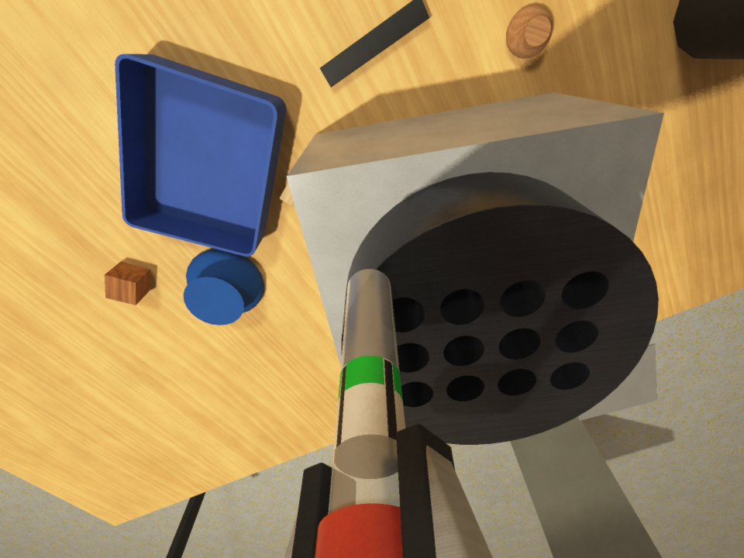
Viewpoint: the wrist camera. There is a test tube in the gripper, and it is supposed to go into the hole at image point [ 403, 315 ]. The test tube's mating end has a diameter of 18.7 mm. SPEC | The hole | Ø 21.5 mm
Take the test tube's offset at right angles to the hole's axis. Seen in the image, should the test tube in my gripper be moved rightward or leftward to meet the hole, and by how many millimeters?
Rightward, 14.5 mm

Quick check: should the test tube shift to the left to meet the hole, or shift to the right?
It should shift to the right.

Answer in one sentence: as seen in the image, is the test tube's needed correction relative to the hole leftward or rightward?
Its needed correction is rightward.

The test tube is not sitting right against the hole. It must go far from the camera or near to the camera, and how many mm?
Far from the camera, by 24.4 mm.
